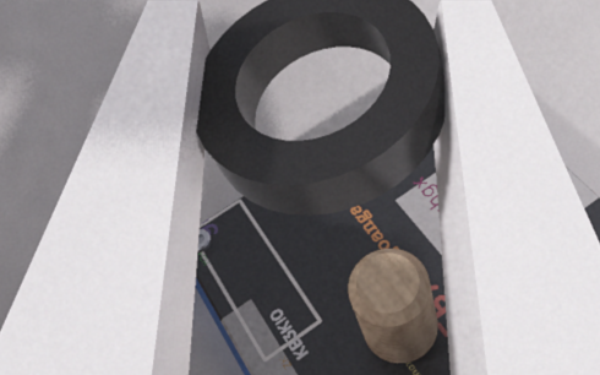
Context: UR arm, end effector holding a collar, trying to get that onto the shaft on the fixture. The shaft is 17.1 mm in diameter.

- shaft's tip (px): (387, 282)
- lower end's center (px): (327, 106)
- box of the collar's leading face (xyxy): [213, 15, 449, 216]
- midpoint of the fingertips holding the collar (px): (319, 28)
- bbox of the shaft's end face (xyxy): [356, 252, 419, 313]
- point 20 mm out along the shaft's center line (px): (374, 236)
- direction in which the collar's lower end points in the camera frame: [0.28, 0.63, 0.72]
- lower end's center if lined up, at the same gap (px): (329, 83)
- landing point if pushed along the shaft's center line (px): (386, 301)
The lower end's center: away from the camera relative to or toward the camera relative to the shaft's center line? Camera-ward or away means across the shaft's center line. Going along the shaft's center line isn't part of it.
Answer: toward
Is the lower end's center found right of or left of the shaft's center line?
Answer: left
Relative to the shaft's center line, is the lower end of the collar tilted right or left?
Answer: right
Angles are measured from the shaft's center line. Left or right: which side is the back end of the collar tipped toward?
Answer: Left
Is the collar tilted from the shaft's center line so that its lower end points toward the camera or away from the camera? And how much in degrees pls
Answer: toward, 1°
